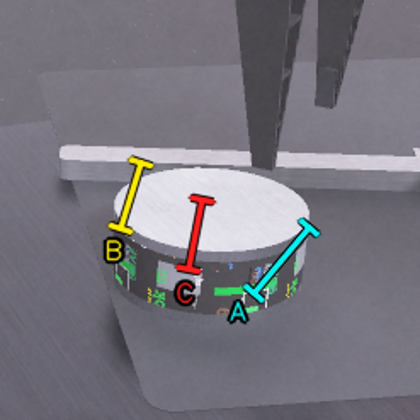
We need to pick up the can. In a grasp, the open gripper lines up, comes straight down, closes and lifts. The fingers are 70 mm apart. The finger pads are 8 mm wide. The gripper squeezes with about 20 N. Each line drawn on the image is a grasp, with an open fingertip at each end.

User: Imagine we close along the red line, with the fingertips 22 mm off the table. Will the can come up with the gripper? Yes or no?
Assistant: No
